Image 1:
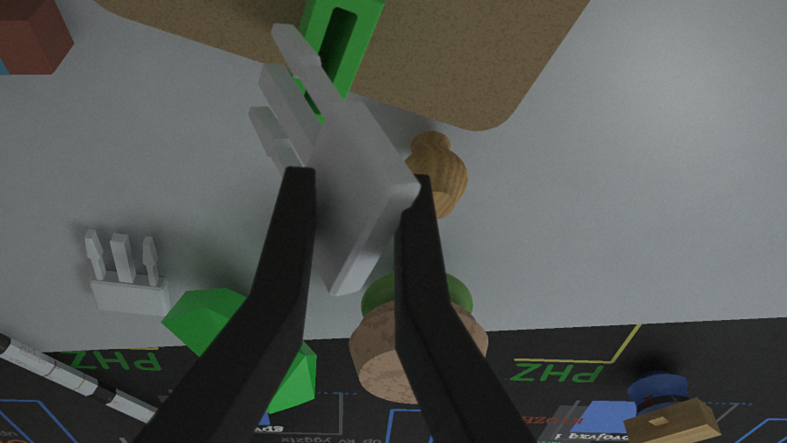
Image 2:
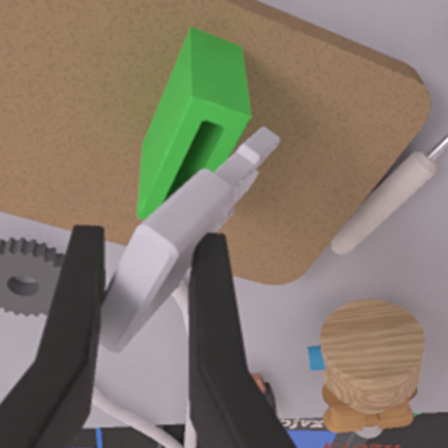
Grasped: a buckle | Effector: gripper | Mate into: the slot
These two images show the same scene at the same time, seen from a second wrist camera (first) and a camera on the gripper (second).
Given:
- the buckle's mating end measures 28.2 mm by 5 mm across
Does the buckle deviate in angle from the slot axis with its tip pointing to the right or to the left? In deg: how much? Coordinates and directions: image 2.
Right, 27 degrees

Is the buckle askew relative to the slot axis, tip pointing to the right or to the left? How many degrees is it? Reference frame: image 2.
Right, 27 degrees

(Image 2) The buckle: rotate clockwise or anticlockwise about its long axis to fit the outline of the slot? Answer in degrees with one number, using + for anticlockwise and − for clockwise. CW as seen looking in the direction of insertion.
1

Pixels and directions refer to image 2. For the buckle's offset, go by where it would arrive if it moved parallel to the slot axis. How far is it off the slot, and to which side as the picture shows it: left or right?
13.0 mm to the right

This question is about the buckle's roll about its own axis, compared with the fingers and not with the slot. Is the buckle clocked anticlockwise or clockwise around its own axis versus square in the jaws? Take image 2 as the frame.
Clockwise

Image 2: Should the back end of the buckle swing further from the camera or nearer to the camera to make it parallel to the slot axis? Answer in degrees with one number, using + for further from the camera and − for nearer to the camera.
13

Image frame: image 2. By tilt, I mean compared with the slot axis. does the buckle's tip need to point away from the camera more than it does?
no
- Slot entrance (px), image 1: (327, 65)
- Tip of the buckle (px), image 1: (269, 72)
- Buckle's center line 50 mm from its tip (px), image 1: (369, 239)
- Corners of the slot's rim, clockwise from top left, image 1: (334, 5), (358, 14), (320, 115), (299, 108)
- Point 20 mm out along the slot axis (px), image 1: (319, 118)
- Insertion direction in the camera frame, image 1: [0.00, -0.74, 0.67]
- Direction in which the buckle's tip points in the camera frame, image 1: [-0.47, -0.75, 0.47]
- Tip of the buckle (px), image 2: (245, 174)
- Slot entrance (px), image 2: (189, 172)
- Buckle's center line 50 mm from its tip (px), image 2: (131, 292)
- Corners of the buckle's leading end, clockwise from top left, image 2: (262, 125), (281, 138), (230, 216), (214, 204)
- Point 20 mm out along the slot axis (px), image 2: (190, 229)
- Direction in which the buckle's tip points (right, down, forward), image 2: [0.47, -0.54, 0.70]
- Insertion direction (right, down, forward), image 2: [0.00, -0.74, 0.67]
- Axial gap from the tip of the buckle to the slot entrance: 1.8 mm
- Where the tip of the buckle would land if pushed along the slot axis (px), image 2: (245, 169)
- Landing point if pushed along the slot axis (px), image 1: (271, 68)
